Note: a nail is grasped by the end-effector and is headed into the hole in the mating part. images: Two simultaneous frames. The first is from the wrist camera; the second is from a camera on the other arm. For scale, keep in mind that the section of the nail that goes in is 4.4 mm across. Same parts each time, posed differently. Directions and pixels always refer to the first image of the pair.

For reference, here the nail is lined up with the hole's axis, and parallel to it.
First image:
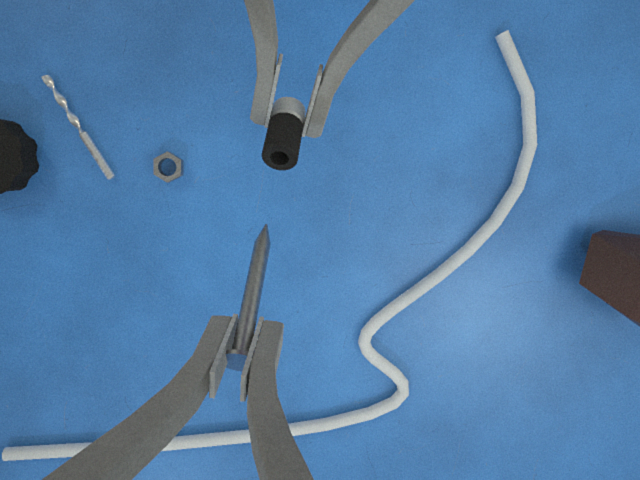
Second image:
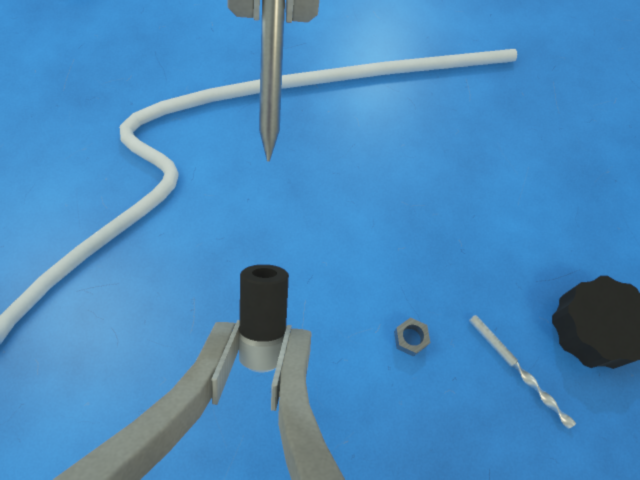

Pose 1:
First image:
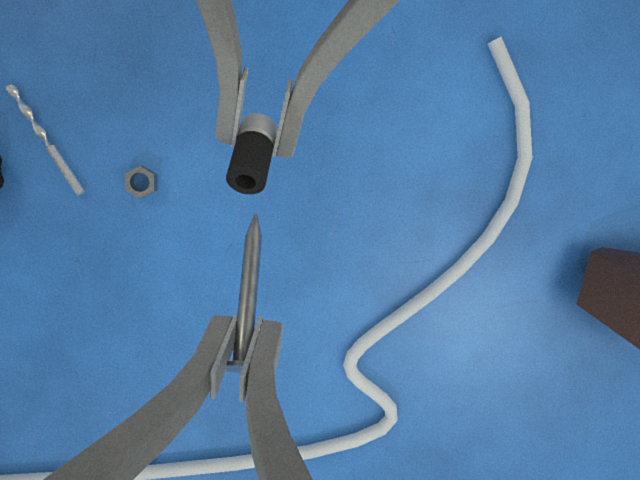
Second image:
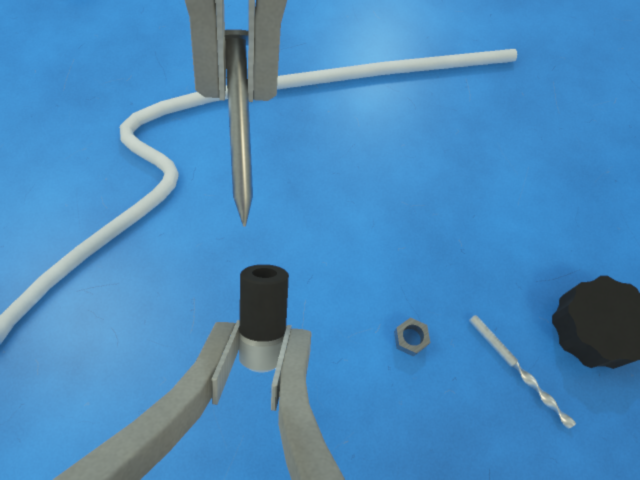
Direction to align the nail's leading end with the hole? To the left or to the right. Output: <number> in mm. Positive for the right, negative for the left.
-4.6
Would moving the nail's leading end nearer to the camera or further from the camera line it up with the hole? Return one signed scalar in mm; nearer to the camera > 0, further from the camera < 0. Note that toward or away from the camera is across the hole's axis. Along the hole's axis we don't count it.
-1.5
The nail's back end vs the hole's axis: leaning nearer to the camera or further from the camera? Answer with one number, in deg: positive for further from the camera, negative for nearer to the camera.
11

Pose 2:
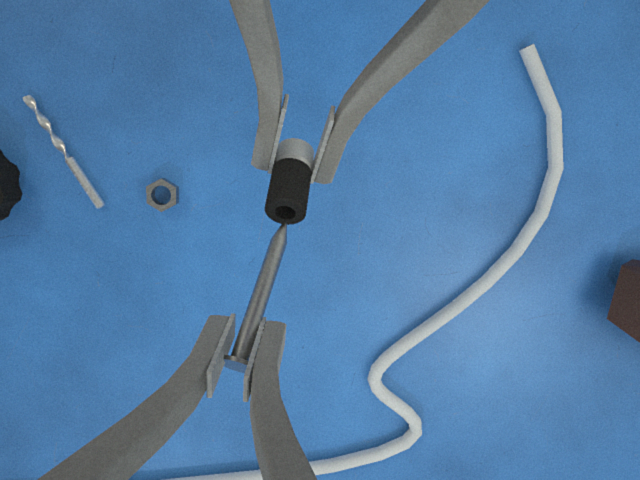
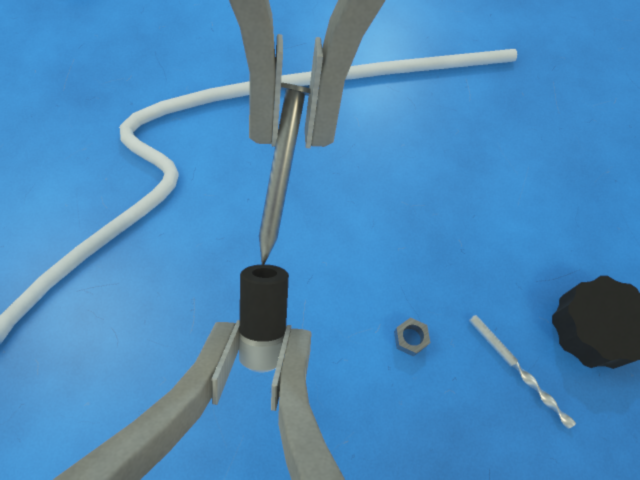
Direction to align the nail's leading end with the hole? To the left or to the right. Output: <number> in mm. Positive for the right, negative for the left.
-0.6
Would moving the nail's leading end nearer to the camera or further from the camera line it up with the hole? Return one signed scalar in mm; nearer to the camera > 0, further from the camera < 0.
1.1
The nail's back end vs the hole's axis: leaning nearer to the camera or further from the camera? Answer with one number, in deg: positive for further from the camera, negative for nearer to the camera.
8

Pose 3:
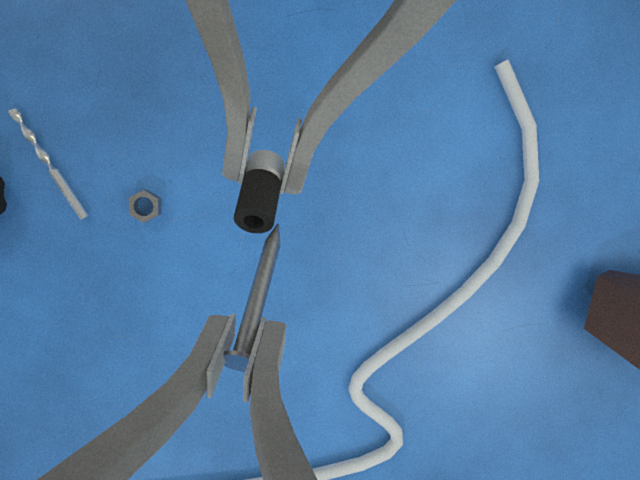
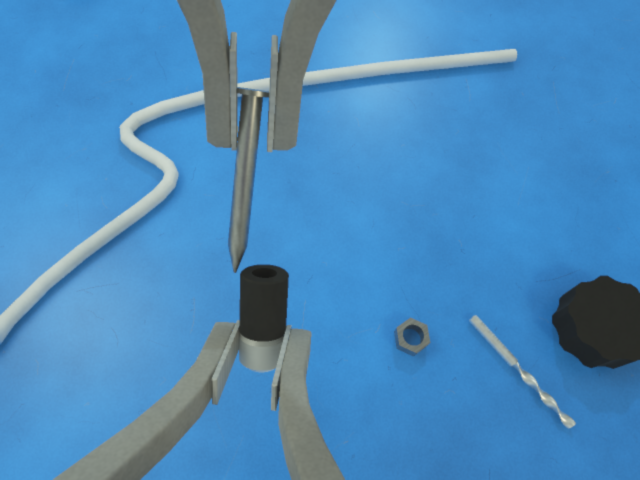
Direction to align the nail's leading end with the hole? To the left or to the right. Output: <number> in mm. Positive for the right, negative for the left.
-6.6
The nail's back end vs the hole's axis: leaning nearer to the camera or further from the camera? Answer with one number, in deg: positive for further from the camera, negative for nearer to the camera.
2
